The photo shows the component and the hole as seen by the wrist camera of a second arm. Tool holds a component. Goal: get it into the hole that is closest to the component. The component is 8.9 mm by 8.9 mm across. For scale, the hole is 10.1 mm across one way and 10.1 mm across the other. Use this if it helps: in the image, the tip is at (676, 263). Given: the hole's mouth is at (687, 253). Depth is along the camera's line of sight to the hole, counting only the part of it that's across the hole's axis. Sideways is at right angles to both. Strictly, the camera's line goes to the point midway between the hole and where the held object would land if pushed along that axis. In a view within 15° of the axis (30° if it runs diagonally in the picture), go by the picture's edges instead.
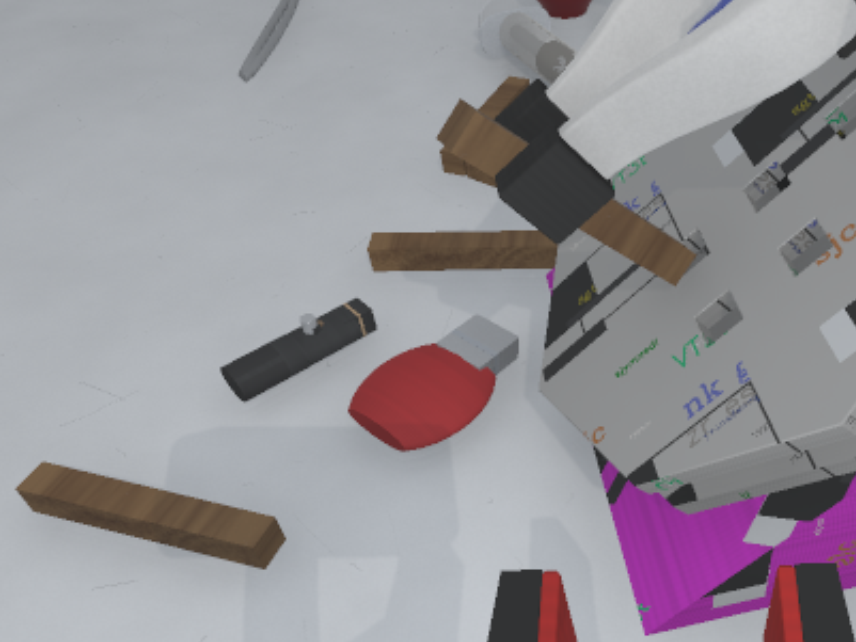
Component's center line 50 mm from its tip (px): (511, 160)
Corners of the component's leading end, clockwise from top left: (677, 240), (696, 255), (675, 286), (656, 271)
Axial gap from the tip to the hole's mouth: 2.6 mm
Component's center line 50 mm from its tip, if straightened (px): (522, 135)
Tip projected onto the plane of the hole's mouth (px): (683, 268)
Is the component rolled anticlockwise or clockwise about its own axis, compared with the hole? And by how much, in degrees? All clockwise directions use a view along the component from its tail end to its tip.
Anticlockwise, 17 degrees
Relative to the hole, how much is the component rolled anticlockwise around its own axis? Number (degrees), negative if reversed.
17
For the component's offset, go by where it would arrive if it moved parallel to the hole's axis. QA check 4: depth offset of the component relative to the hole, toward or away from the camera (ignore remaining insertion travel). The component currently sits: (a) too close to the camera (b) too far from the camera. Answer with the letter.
a
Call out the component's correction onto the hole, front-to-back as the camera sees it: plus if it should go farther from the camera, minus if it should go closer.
+2.6 mm
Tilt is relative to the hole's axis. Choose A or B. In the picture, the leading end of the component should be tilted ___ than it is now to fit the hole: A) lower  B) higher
A
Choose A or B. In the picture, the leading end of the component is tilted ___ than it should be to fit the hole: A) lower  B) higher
B
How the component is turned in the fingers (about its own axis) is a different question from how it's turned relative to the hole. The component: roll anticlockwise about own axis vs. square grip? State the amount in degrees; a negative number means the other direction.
17
